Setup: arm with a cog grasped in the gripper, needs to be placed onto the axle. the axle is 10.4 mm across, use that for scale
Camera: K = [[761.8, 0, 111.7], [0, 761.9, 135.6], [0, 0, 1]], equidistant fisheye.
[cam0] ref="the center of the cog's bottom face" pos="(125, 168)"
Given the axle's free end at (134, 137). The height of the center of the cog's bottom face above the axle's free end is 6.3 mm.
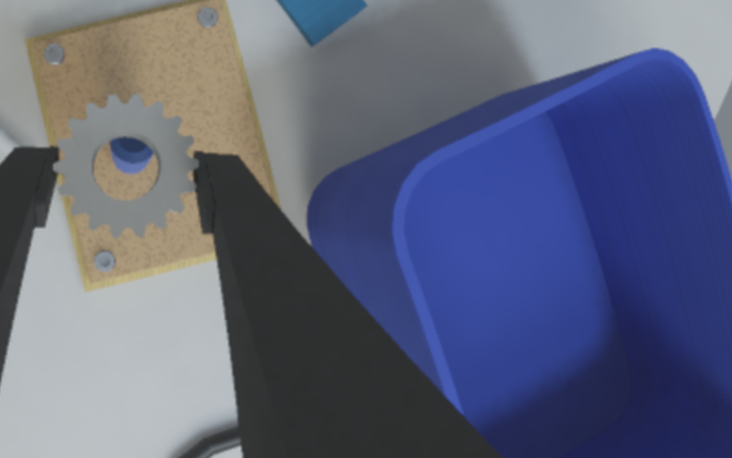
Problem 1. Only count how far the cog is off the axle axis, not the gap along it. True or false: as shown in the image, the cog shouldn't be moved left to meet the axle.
True
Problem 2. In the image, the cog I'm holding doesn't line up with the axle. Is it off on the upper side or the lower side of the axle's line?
lower
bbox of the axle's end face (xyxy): [118, 121, 149, 152]
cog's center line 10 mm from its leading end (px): (126, 165)
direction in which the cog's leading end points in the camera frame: [0.01, 0.09, 1.00]
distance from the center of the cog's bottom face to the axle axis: 6.8 mm
